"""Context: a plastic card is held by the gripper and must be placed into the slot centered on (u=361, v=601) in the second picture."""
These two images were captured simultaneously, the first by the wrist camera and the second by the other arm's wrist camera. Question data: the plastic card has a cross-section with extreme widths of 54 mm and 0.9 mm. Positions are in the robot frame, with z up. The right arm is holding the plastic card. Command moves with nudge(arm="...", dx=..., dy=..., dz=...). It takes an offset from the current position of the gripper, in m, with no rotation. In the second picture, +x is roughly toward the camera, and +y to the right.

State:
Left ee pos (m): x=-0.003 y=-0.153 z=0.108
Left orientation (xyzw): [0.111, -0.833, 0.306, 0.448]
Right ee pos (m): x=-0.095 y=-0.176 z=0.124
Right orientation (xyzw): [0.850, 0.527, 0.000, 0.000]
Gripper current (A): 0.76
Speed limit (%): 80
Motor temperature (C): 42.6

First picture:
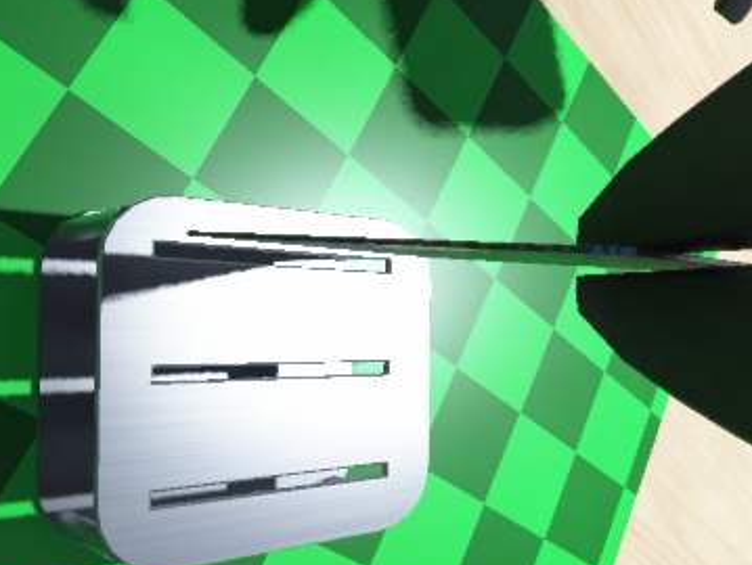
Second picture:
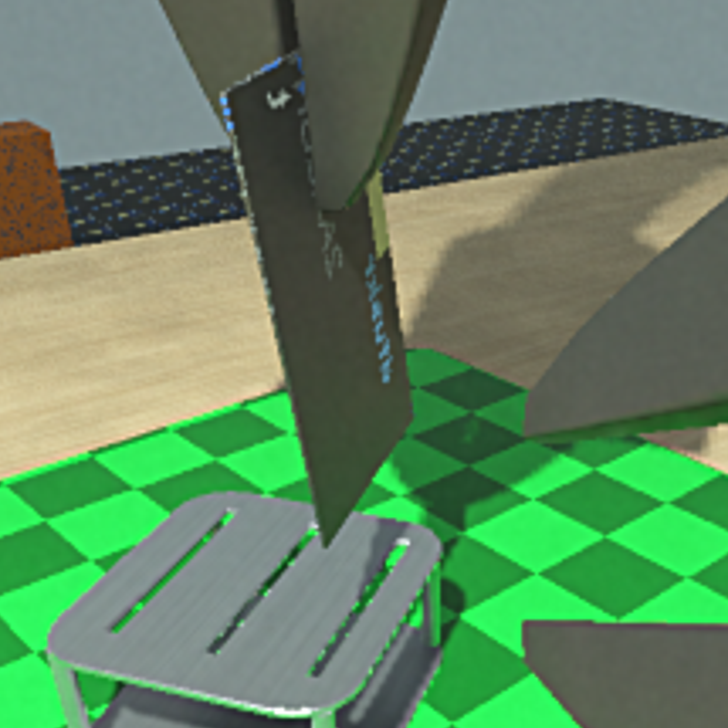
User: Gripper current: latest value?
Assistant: 0.76 A
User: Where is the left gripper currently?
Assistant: x=-0.003 y=-0.153 z=0.108
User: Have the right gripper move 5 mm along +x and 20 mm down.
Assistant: nudge(arm="right", dx=0.005, dy=0.000, dz=-0.020)
